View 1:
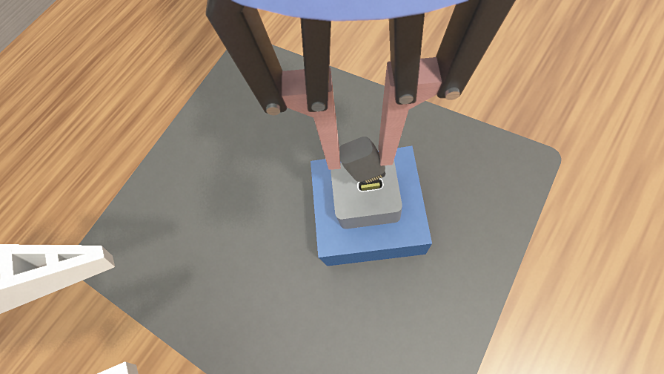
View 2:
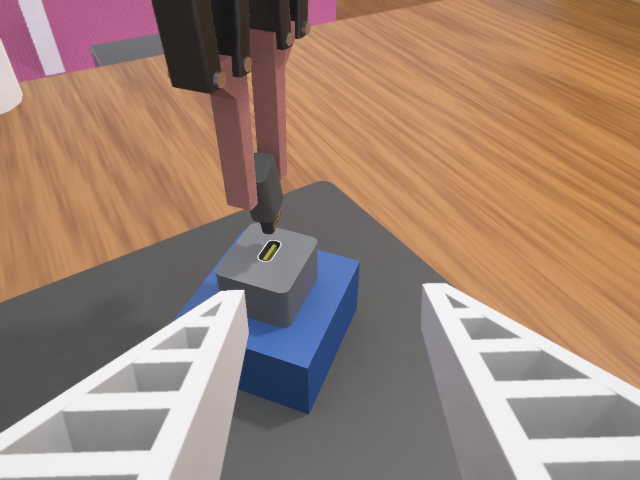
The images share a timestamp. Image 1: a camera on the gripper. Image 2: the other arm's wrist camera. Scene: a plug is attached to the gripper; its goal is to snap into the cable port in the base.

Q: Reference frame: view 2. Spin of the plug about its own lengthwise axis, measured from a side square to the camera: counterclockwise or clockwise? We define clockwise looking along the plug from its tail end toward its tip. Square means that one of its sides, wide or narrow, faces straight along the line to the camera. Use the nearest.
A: clockwise
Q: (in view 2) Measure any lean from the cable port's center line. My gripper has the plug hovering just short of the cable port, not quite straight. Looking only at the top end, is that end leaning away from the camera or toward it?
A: Toward the camera.
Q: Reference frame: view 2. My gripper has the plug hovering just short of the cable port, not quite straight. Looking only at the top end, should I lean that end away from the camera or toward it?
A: Away from the camera.
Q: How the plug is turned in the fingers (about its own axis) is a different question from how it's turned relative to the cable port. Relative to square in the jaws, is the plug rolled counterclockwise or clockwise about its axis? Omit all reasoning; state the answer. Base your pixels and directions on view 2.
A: counterclockwise
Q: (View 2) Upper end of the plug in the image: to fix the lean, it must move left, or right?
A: right
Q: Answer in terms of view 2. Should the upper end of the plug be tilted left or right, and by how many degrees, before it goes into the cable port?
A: Right, 6 degrees
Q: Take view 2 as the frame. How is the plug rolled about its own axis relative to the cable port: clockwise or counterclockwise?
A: counterclockwise
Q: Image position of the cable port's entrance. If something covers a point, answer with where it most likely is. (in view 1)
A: (370, 184)
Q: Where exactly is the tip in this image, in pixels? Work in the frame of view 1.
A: (373, 176)
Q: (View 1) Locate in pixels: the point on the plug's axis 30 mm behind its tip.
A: (357, 153)
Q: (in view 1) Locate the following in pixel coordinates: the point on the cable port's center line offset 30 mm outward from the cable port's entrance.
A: (367, 163)
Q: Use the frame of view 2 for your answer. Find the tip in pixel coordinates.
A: (271, 222)
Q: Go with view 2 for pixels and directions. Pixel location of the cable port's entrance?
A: (269, 250)
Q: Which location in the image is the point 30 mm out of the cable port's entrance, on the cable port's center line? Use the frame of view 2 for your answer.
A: (264, 196)
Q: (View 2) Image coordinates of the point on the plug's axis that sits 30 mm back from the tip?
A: (258, 173)
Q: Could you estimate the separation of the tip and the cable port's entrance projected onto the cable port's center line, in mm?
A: 15.0 mm
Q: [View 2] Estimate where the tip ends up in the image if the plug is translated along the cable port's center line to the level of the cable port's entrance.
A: (273, 248)
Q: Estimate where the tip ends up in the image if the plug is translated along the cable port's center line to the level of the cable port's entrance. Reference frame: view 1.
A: (374, 186)
